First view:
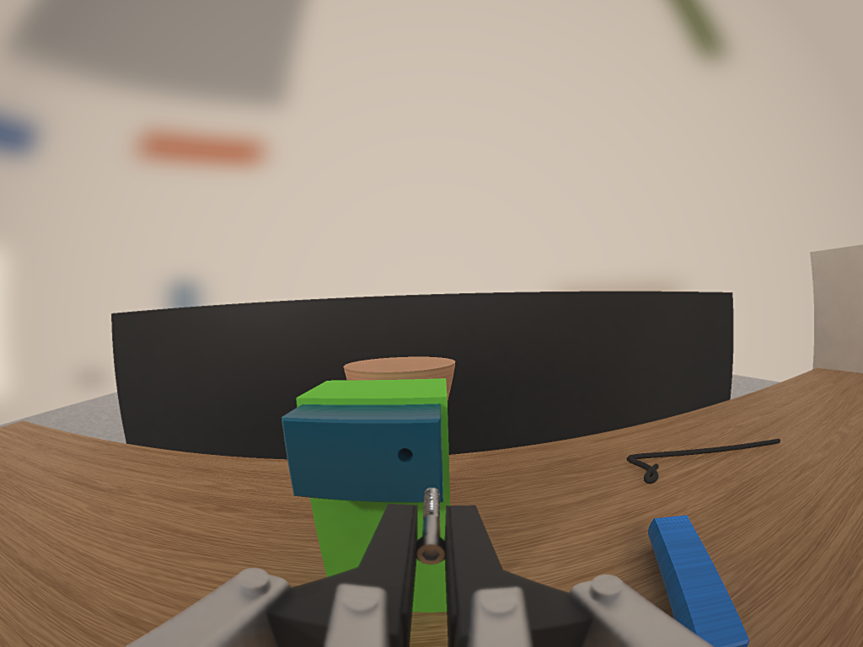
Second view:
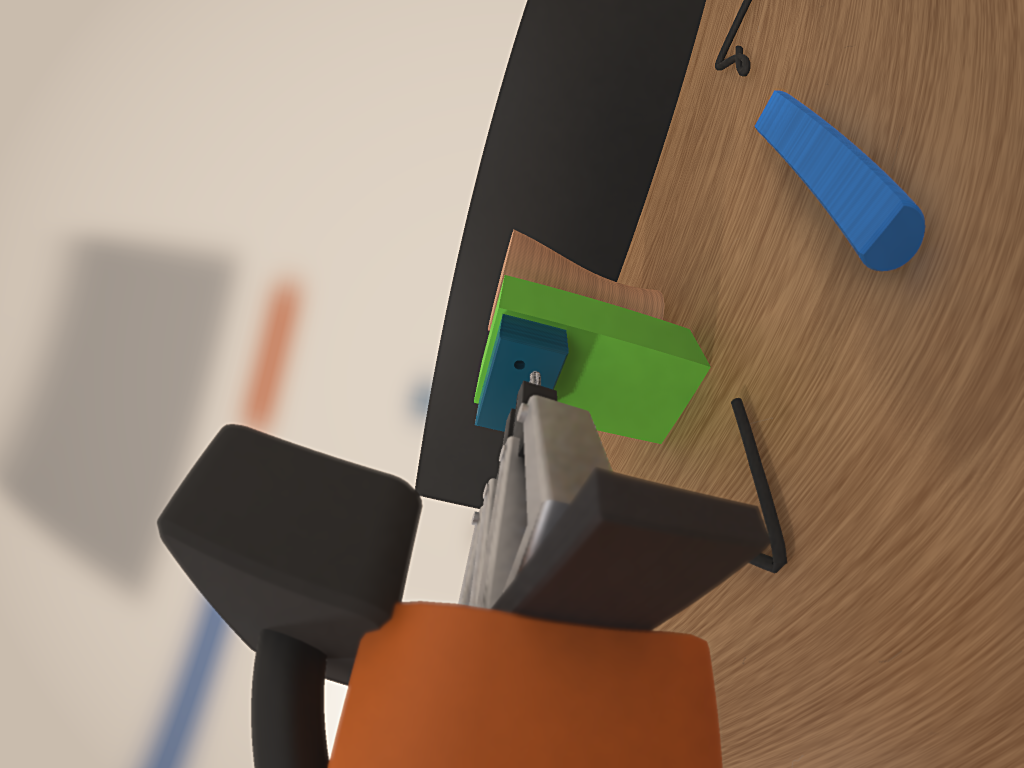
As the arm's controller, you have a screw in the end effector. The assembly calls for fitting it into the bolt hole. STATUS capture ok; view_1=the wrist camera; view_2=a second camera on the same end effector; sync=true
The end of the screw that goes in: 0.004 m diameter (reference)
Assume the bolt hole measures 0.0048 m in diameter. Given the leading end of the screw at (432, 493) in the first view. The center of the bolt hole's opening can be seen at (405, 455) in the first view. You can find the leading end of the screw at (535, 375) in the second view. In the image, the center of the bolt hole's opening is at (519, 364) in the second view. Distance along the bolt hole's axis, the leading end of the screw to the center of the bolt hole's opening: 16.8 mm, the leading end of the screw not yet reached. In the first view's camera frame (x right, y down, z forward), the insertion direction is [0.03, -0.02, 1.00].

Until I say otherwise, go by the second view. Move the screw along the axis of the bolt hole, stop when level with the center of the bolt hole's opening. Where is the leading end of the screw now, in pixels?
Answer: (535, 351)
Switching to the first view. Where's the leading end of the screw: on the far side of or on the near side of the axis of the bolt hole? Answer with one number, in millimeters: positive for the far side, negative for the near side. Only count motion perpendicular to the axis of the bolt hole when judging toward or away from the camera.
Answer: +3
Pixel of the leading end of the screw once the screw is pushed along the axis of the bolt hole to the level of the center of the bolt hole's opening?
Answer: (433, 468)
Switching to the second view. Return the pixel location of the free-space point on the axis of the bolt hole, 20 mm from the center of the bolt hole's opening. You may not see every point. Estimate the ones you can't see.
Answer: (517, 395)
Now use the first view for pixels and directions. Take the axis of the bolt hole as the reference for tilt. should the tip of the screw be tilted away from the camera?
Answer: no
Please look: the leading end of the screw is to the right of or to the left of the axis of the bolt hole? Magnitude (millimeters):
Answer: 9 mm right
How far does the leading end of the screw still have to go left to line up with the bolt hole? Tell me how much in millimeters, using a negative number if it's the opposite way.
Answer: +9
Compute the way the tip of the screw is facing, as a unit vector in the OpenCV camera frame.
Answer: [0.01, 0.01, 1.00]
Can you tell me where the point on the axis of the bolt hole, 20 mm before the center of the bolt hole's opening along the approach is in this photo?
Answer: (397, 484)
